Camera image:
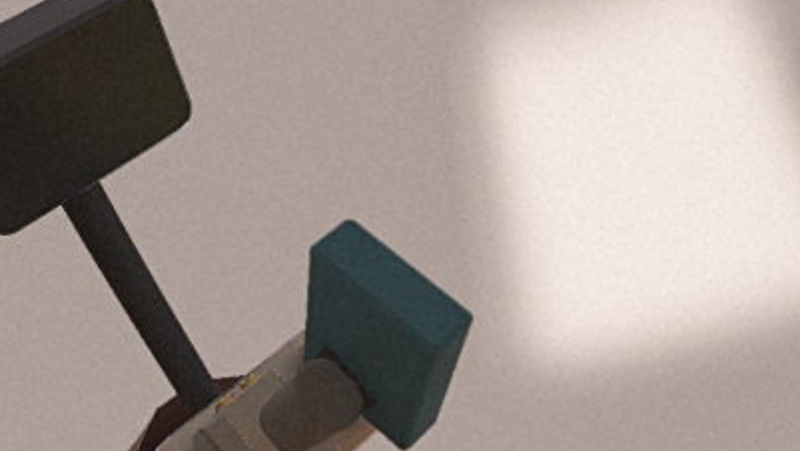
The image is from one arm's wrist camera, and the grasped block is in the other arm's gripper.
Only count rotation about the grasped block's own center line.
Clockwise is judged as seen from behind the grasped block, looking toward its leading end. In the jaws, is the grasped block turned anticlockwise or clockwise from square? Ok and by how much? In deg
clockwise, 2°

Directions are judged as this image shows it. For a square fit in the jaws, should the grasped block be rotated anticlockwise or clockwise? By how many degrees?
clockwise, 2°

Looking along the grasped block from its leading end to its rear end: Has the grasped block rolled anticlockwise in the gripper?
yes

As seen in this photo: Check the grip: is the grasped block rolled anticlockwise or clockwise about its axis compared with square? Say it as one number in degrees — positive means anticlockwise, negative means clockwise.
+2
